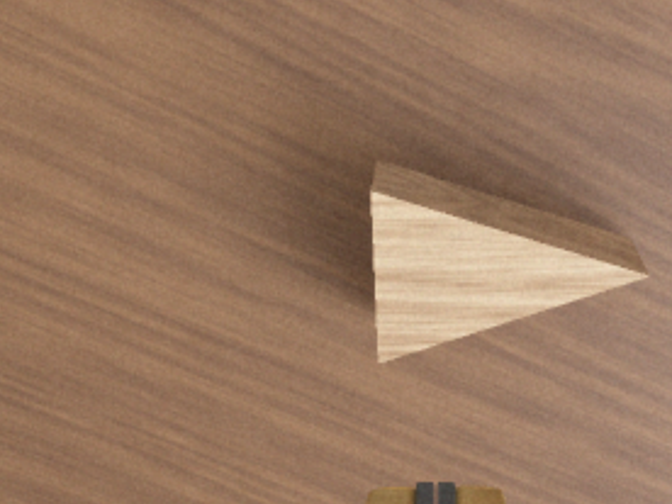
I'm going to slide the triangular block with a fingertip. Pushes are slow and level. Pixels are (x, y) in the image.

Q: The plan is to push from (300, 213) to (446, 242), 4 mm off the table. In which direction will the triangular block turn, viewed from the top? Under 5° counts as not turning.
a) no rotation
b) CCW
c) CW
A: a
